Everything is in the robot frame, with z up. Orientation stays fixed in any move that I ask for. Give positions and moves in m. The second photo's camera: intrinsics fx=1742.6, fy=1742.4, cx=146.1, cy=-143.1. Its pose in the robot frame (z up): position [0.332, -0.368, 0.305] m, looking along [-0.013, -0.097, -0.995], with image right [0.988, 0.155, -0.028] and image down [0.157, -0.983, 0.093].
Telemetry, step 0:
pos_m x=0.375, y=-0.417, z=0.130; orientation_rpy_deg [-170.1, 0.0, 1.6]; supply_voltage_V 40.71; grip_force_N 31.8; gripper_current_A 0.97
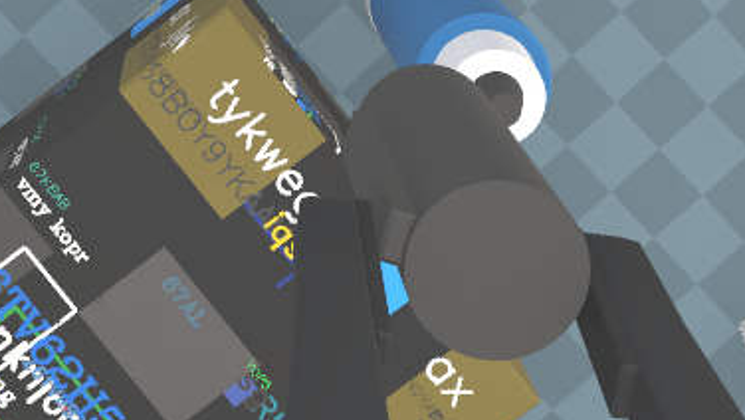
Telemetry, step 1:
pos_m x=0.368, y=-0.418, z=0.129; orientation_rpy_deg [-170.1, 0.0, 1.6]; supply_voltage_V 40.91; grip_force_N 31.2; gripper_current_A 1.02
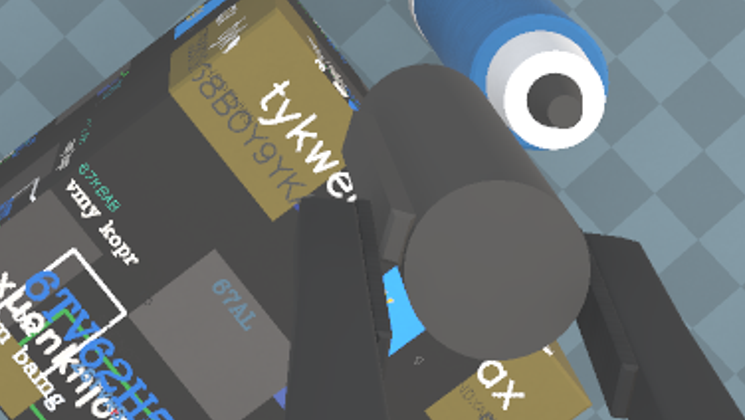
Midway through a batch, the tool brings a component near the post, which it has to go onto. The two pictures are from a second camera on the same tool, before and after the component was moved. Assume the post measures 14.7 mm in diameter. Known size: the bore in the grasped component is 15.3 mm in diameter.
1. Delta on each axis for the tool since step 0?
x=-0.007, y=-0.001, z=-0.001
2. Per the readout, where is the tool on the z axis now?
0.129 m
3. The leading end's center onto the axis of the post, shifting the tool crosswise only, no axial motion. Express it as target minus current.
x=0.018, y=0.005, z=0.000
